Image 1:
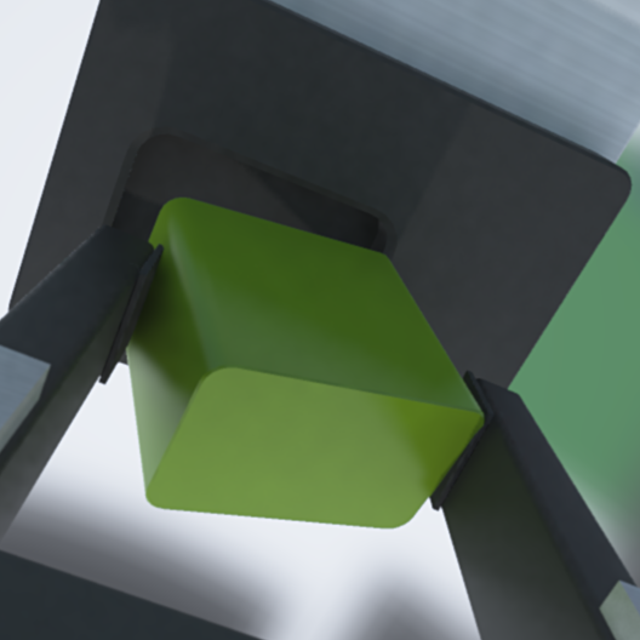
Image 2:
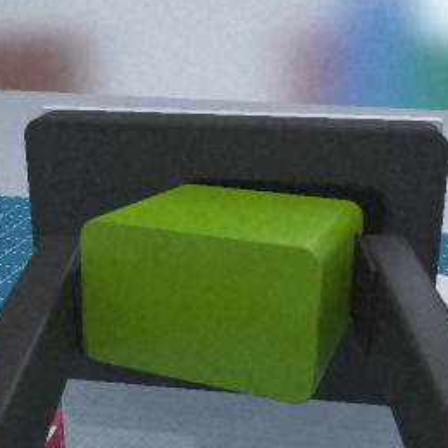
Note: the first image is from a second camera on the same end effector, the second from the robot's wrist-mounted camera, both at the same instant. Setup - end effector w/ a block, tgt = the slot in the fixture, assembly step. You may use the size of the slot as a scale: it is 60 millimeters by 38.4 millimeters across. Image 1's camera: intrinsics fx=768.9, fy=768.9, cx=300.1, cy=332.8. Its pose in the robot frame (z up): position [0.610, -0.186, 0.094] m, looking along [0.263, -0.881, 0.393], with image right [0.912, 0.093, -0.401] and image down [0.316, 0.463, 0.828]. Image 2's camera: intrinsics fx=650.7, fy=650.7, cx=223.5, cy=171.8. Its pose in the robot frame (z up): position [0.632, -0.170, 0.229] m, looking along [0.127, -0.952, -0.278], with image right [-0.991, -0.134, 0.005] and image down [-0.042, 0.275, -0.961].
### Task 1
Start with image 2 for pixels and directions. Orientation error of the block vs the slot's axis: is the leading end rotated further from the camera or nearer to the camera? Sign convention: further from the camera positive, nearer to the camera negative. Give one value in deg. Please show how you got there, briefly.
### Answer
Leading end at (263, 249)
50 mm back along its center line: (192, 306)
If it were straight, that would be at (244, 340)
The difference has a component of 19.7 px nearer to the camera
At about 4.18 px/mm, that's 19.7 / 4.18 = 4.7 mm
Its tail end leans asin(4.7 / 50) = 5° that way, so its leading end points further from the camera
Answer: +5
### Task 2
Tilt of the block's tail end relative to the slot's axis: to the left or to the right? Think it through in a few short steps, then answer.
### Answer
Leading end at (263, 249)
50 mm back along its center line: (192, 306)
If it were straight, that would be at (244, 340)
The difference has a component of 57.4 px to the left
At about 4.7 px/mm, that's 57.4 / 4.7 = 12.2 mm
Its tail end leans asin(12.2 / 50) = 14° that way, so its leading end points to the right
Answer: Left
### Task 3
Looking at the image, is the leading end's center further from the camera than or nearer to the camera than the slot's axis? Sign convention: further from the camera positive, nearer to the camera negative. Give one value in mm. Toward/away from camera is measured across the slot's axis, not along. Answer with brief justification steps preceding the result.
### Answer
Image 2: leading end at (263, 249), slot at (279, 249)
Image 1: leading end at (259, 288), slot at (245, 255)
Let g be the gap along the axis, d the offset away from image 2's camera, and s the offset to the right in image 2
s ≈ -4.8 mm
In image 2 it looks 0.5 mm out along the axis: 0.39 g + 0.92 d + 0.03 s = 0.5
In image 1 it looks 7.6 mm out along the axis: 0.37 g - 0.78 d - 0.51 s = 7.6
Solving: g = 8.1 mm, d = -2.7 mm
Answer: -2.7
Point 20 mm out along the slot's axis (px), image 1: (248, 291)
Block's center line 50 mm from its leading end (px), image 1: (320, 455)
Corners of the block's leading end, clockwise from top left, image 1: (167, 191), (396, 256), (332, 365), (115, 322)
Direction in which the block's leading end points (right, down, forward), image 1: [-0.25, -0.62, 0.74]
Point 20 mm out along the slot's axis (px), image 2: (276, 278)
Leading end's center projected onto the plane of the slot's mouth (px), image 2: (265, 238)
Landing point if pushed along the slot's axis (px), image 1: (258, 274)
